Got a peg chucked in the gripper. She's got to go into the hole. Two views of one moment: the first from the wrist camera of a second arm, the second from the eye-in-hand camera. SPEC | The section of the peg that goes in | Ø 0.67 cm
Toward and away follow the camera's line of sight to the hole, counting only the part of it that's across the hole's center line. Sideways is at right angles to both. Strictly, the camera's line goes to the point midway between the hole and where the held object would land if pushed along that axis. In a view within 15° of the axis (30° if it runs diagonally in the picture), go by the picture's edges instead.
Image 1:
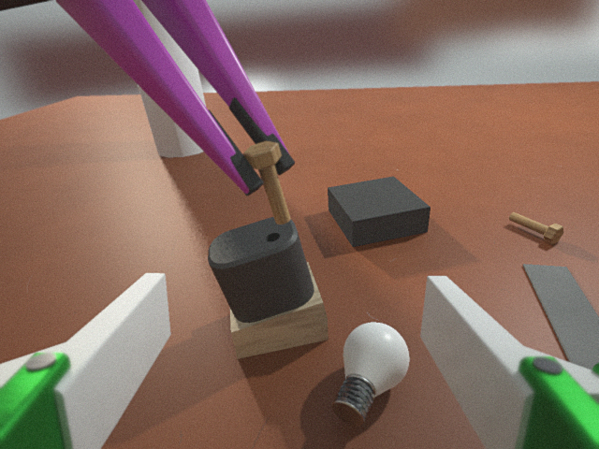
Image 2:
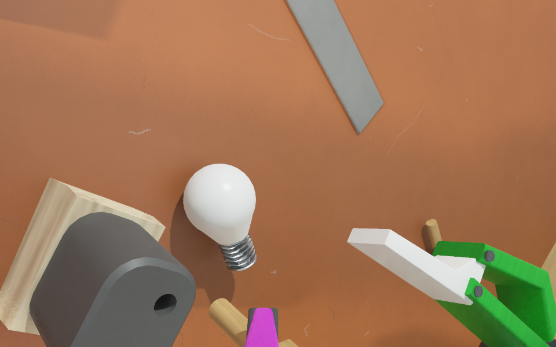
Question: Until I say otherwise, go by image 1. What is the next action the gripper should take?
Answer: Move the peg 7 mm left and 8 mm to the far side. Then push it straight in.
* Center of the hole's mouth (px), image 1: (272, 237)
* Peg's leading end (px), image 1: (283, 220)
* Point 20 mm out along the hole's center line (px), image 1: (260, 200)
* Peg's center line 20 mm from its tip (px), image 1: (270, 179)
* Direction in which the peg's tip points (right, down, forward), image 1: [0.24, 0.82, 0.53]
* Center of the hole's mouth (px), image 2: (165, 304)
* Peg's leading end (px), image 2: (218, 308)
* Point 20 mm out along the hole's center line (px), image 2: (198, 341)
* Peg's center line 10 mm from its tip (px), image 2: (237, 326)
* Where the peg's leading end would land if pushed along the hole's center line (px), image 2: (198, 289)
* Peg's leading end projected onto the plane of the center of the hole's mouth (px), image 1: (290, 242)
